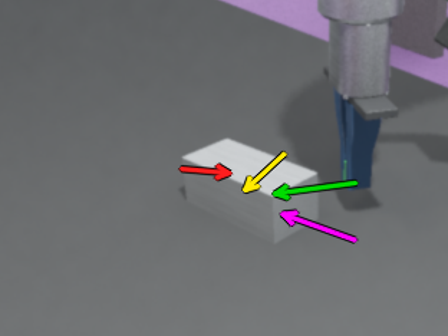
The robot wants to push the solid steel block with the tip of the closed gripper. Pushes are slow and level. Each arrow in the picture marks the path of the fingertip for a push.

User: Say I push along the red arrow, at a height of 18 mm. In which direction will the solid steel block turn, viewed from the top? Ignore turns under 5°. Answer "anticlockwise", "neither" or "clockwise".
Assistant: clockwise
